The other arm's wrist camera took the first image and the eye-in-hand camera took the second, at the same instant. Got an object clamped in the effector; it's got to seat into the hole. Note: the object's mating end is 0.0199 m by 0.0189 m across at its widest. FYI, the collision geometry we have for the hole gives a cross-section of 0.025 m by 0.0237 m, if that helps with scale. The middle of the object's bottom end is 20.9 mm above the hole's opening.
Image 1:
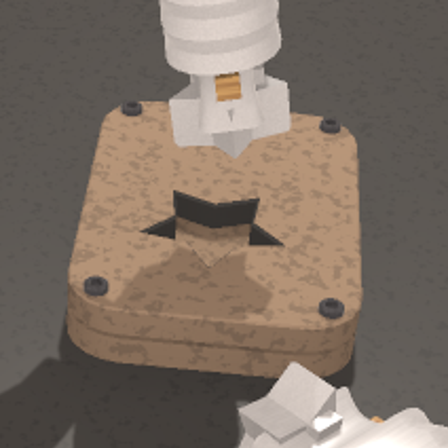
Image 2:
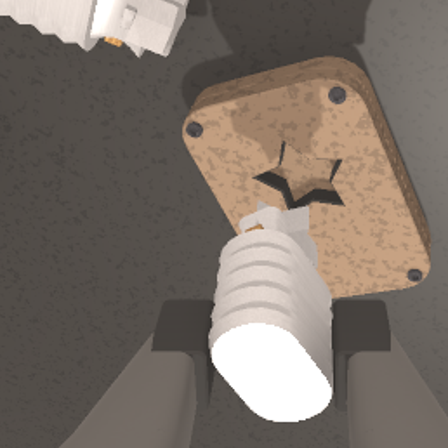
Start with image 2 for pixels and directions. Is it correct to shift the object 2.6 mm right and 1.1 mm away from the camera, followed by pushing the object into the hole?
No. Swing the object's rear end 8° left and 7° away from the camera, pivoting on its tip. Roll it 6° clockwise, as seen from its rear end. Then make that move, and slide it straight in.
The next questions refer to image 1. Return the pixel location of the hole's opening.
(213, 225)
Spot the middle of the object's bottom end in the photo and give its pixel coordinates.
(231, 129)
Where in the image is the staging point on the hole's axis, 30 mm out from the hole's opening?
(228, 73)
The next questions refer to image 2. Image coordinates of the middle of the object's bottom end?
(279, 229)
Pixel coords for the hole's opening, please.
(302, 180)
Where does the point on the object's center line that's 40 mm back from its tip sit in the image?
(273, 357)
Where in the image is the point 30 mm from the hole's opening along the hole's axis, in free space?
(281, 262)
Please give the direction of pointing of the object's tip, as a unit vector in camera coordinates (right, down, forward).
[0.00, -0.50, 0.87]
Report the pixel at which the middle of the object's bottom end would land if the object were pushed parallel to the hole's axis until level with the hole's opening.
(294, 175)
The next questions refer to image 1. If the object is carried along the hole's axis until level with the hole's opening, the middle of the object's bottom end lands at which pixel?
(220, 233)
